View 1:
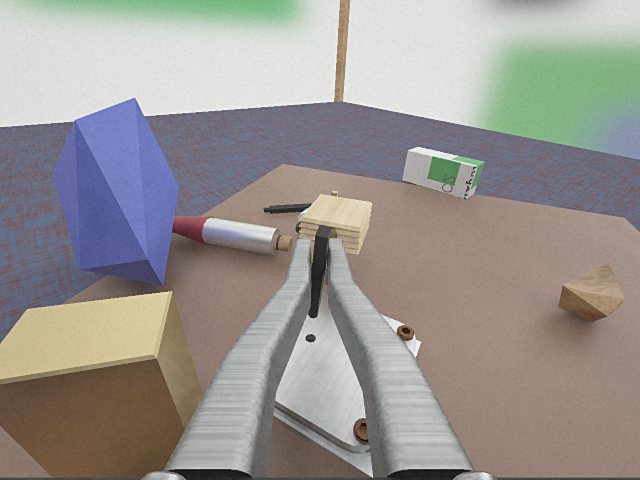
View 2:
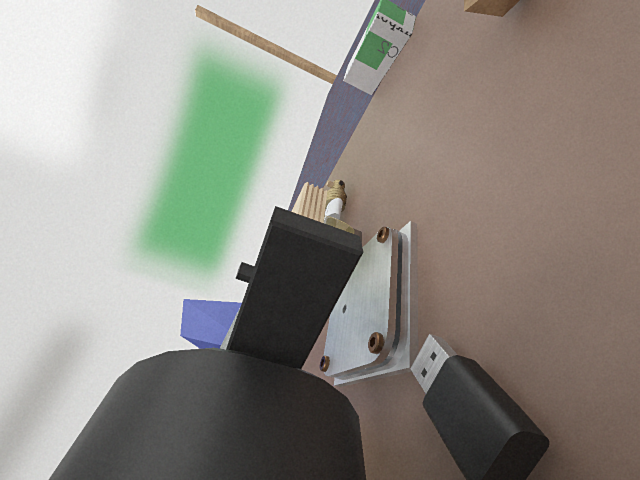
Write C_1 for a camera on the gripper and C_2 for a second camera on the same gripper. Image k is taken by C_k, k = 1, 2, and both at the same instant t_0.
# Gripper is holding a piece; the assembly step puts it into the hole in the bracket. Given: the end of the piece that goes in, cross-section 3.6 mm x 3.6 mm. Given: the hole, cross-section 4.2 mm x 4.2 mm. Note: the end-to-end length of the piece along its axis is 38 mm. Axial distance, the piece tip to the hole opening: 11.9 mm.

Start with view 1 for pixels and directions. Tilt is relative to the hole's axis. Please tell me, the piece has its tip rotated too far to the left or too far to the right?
Too far to the left.

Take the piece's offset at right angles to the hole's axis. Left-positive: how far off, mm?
-0.6 mm

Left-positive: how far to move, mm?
0.6 mm

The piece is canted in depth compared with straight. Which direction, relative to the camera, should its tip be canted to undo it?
Toward the camera

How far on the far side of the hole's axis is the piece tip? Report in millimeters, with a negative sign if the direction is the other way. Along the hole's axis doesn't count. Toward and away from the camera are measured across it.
+1.0

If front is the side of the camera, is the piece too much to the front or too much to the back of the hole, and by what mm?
Too much to the back, 1.0 mm.
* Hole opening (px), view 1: (310, 338)
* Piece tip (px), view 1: (313, 314)
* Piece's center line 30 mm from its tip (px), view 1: (320, 251)
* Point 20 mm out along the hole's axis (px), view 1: (311, 300)
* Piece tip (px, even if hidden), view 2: (320, 298)
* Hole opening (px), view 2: (344, 308)
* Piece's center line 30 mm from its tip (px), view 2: (256, 276)
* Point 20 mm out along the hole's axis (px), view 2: (303, 295)
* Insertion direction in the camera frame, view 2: [0.92, 0.34, 0.22]
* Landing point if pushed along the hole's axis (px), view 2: (344, 306)
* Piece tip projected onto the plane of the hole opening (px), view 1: (312, 336)
